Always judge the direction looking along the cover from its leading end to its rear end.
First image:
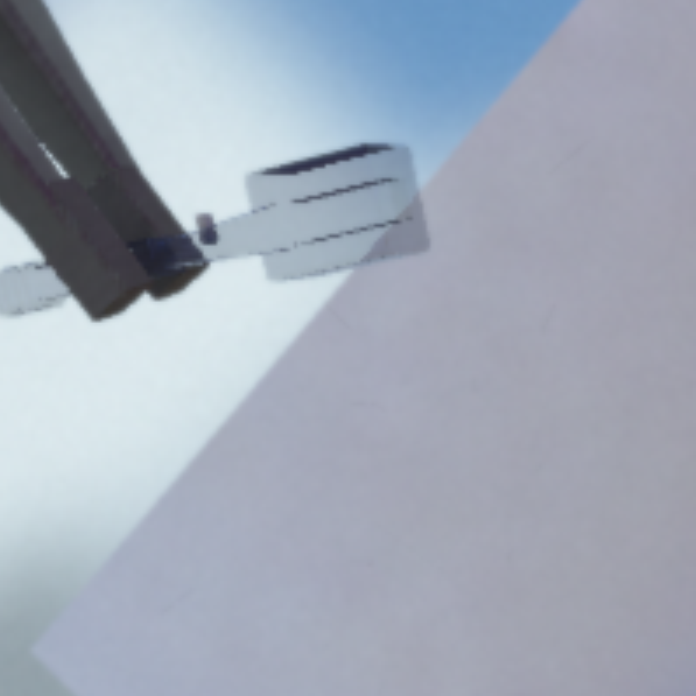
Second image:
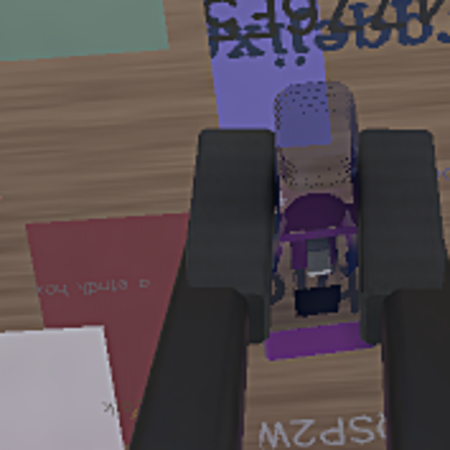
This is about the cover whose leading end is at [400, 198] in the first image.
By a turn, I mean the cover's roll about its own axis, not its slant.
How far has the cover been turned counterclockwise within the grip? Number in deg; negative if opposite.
-7
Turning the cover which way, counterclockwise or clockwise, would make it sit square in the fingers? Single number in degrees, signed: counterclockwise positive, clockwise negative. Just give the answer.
7
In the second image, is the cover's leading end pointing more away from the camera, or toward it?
away
